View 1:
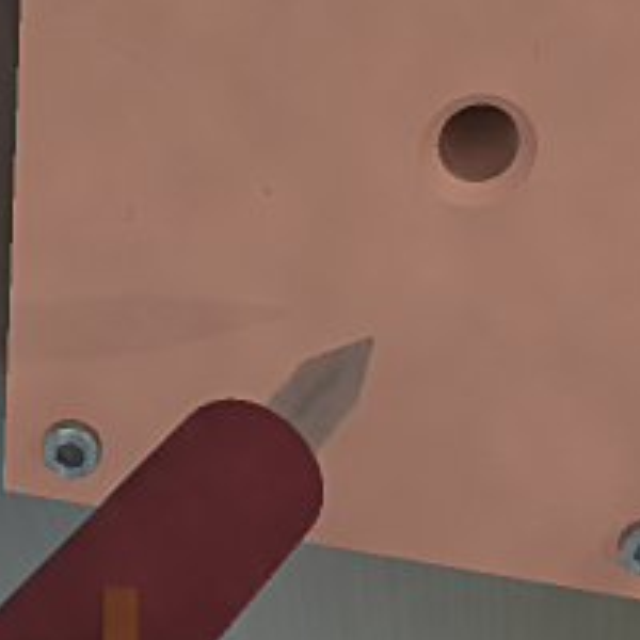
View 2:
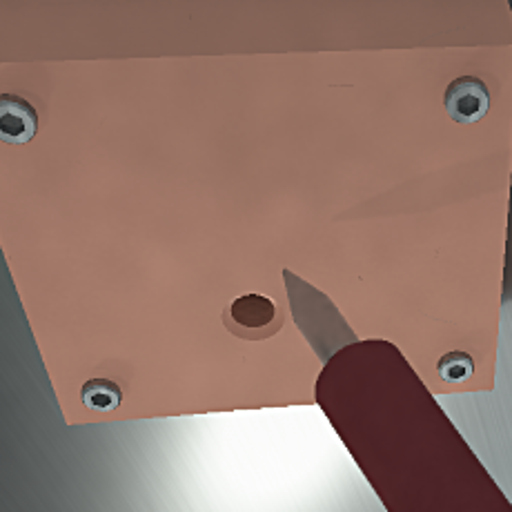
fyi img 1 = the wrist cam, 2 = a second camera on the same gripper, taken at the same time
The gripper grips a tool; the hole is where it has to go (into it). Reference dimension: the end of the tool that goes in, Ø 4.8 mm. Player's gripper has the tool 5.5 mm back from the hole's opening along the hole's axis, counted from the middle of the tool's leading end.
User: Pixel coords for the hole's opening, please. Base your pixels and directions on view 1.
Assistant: (477, 151)
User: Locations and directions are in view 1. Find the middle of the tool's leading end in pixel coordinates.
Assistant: (370, 341)
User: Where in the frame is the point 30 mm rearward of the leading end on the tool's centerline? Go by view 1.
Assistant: (156, 575)
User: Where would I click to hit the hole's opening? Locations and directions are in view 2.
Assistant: (253, 317)
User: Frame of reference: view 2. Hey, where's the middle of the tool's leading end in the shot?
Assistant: (285, 271)
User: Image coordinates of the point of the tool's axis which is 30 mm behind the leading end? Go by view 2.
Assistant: (411, 454)
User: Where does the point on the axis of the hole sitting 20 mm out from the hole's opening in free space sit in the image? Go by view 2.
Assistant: (264, 441)
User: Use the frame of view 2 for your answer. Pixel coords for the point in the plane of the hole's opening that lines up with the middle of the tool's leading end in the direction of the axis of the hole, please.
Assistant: (281, 238)
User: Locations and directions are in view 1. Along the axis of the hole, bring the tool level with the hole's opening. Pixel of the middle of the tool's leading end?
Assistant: (375, 298)
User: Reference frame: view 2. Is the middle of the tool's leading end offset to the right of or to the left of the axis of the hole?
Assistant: Right
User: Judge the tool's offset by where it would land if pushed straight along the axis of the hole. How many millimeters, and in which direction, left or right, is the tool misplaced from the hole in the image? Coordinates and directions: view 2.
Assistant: 4 mm, right
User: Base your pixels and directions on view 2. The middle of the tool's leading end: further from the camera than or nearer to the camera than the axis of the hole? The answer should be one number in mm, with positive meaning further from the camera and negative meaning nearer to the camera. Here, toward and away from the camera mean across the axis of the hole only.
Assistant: -12
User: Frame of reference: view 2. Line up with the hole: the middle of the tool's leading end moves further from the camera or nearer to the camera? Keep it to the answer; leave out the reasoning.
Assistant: Further
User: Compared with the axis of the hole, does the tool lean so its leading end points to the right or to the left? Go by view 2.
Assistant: Left
